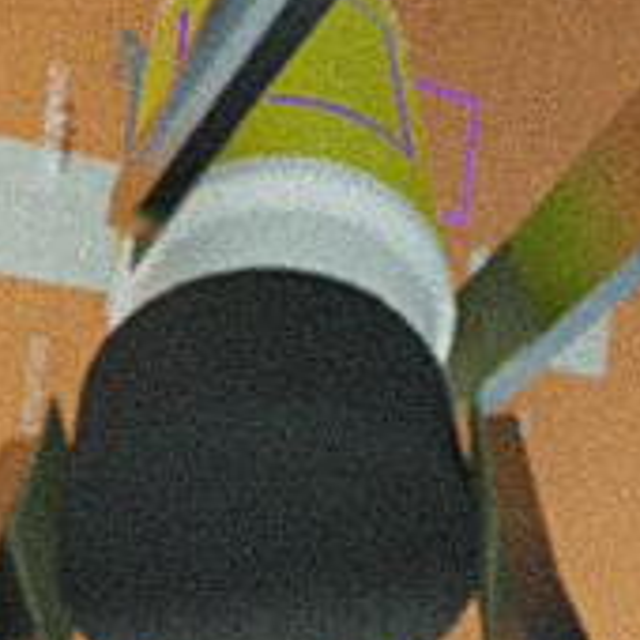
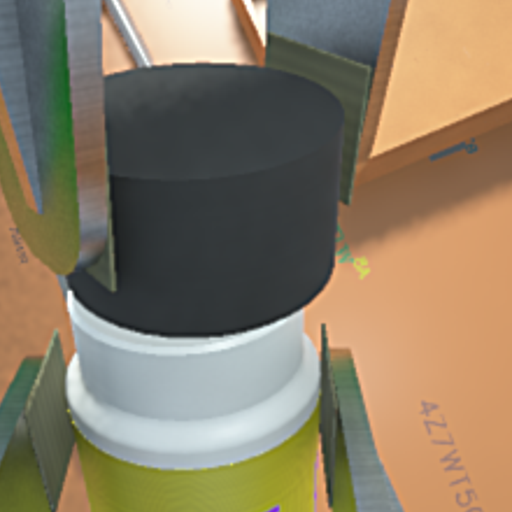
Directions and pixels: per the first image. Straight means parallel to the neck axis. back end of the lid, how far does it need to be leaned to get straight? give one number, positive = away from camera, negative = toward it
+3.5°

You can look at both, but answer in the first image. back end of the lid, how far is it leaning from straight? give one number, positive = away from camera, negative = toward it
-3.5°

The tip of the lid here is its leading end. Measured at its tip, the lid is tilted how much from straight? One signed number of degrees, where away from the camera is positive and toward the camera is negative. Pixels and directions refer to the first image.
+3.5°

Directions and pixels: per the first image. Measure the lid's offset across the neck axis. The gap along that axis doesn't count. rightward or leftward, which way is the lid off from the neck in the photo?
leftward

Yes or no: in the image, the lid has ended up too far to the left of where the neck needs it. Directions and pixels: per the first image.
Yes

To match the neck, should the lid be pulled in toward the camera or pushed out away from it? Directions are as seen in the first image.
Pushed out

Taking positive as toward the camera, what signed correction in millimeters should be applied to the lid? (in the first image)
-1.4 mm

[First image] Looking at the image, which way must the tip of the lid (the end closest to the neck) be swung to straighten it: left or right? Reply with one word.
right

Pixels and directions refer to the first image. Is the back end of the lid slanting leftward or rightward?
It slants rightward.
